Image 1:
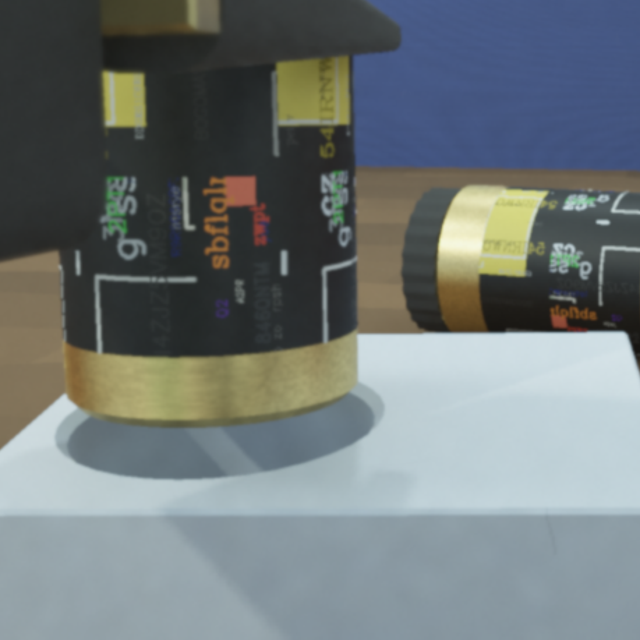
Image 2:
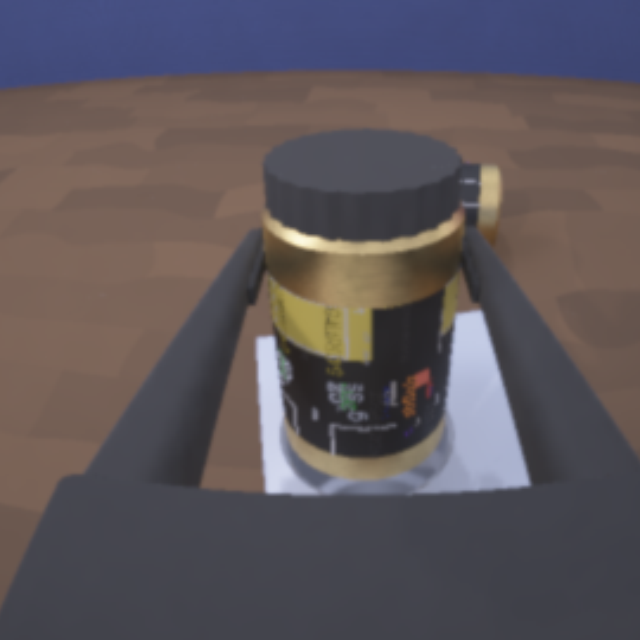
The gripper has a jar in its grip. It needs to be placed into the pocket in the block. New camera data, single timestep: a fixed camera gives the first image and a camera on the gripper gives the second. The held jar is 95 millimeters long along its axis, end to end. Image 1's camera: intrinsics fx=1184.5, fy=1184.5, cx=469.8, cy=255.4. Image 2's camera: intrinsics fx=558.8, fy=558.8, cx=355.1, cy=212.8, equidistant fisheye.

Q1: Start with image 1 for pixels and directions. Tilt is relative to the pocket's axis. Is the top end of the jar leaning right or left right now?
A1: Right
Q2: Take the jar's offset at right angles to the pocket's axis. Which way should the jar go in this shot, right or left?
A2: It should go right.
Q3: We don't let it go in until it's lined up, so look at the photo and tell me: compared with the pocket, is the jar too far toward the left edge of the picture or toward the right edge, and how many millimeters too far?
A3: Toward the left edge, 1.1 mm
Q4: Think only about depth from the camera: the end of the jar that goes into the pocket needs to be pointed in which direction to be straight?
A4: Away from the camera
